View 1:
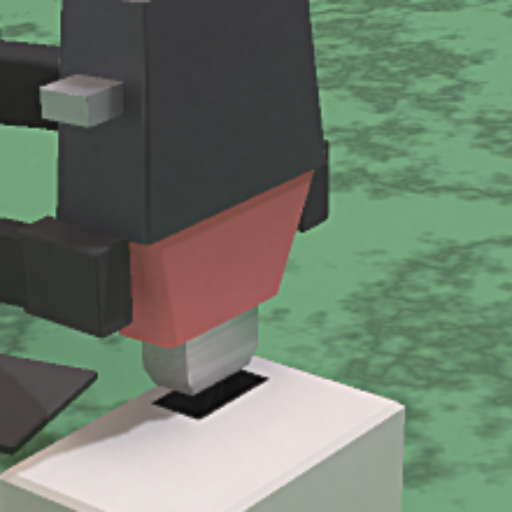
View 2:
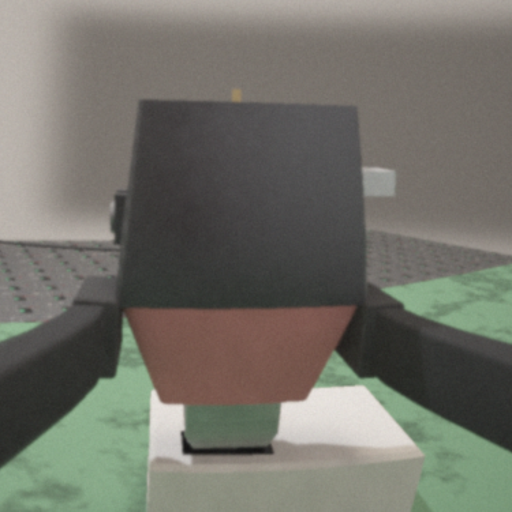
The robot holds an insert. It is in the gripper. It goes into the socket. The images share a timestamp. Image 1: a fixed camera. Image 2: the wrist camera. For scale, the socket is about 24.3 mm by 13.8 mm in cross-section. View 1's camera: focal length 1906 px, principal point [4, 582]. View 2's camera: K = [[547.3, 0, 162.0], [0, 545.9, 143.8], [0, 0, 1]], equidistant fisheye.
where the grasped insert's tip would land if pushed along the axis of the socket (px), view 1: [202, 388]
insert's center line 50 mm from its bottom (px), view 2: [239, 256]
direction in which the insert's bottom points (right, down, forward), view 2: [-0.02, 1.00, 0.03]
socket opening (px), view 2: [226, 442]
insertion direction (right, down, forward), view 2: [-0.04, 1.00, -0.01]
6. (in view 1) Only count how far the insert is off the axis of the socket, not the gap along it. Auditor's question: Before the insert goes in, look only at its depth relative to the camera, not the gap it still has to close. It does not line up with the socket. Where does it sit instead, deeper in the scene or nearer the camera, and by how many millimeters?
Deeper in the scene, 1.5 mm
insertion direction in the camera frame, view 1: [0.08, 0.84, 0.53]
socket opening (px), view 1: [210, 390]
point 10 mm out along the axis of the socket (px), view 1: [209, 349]
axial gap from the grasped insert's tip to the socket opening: 3.4 mm
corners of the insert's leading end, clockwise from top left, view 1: [153, 383], [211, 353], [249, 364], [192, 395]
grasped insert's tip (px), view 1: [202, 374]
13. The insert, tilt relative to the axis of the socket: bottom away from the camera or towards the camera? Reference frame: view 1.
towards
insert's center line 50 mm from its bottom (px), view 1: [192, 149]
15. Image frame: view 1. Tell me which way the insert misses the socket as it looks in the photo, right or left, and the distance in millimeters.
Left, 1.8 millimeters
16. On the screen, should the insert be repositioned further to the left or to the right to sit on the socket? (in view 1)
It should be repositioned further to the right.
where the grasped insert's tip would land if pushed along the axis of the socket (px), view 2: [227, 447]
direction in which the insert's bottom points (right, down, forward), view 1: [0.09, 0.86, 0.50]
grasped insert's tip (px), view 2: [228, 436]
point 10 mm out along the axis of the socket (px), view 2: [229, 411]
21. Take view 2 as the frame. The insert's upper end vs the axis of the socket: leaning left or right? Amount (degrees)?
left, 1 degree
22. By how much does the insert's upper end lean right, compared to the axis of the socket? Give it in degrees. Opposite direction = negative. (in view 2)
-1
